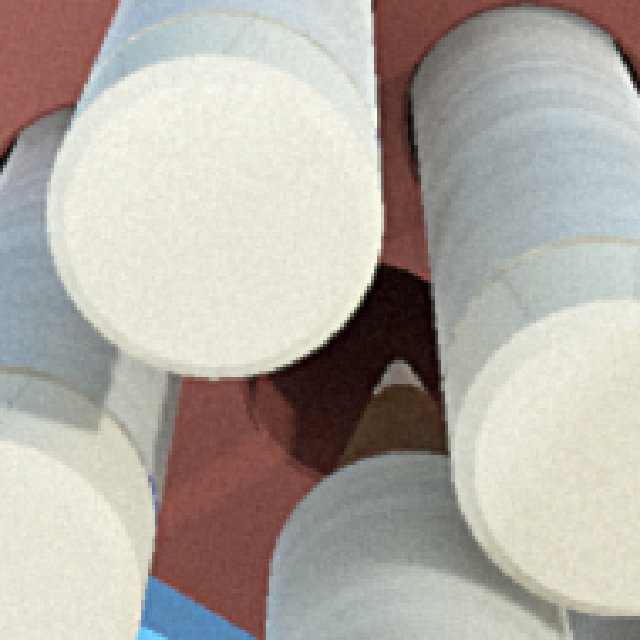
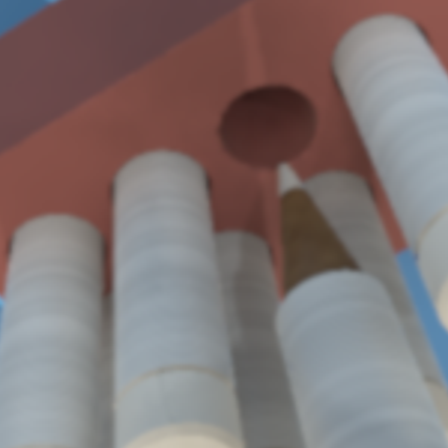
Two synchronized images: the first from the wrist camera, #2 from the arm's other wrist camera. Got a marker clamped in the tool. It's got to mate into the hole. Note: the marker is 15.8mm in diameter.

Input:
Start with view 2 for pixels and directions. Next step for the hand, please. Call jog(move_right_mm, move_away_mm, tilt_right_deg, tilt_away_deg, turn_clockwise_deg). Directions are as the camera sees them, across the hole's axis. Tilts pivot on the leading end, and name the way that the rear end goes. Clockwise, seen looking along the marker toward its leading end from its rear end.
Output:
jog(-0.7, -3.8, -2, -2, 0)
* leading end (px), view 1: [398, 372]
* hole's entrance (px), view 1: [363, 375]
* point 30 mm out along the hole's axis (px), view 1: [368, 573]
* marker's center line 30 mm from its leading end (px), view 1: [411, 560]
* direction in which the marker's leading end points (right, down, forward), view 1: [0.09, -0.12, 0.99]
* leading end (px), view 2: [284, 167]
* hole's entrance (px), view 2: [269, 129]
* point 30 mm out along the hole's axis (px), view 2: [299, 243]
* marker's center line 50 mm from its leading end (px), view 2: [365, 411]
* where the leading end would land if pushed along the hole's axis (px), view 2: [278, 145]
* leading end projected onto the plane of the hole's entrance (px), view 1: [396, 336]
